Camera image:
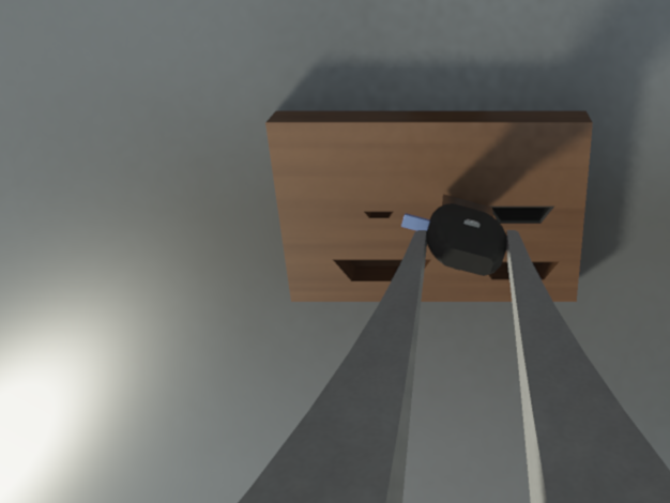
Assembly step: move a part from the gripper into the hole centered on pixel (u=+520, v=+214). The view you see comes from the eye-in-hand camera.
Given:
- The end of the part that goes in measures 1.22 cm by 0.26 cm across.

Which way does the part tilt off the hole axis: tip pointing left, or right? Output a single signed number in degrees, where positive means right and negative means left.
-1

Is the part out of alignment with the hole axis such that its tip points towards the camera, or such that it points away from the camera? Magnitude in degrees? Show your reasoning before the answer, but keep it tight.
If it were straight, the part would be seen about 29° from end-on
It's seen about 21° from end-on
Its back end leans 29 - 21 = 8° towards the camera, so its tip points away from the camera
=> 8° away

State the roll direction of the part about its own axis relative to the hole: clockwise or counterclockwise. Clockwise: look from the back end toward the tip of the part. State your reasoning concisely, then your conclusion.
Across its tip, its midline runs from (443, 199) to (488, 211)
Matched to the hole, that would run from (443, 205) to (489, 205)
So it's rolled about 16° clockwise
=> Clockwise

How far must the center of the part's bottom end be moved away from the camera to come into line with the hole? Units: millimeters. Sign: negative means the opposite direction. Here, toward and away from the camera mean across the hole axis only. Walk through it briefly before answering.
Tip at (466, 205), hole at (520, 214)
Gap along the axis ≈ 0.8 mm
Pushed straight in, it lands at (466, 203)
Its miss has a component of 15.7 px towards the camera
Scale that way ≈ 3.62 px/mm
Offset = 15.7 / 3.62 = 4.3 mm
=> +4.3

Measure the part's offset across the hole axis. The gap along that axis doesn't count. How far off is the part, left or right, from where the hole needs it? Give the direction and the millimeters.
12.9 mm left

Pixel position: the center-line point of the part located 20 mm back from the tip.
(466, 239)

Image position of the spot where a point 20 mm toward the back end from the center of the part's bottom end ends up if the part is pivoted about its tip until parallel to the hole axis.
(466, 251)
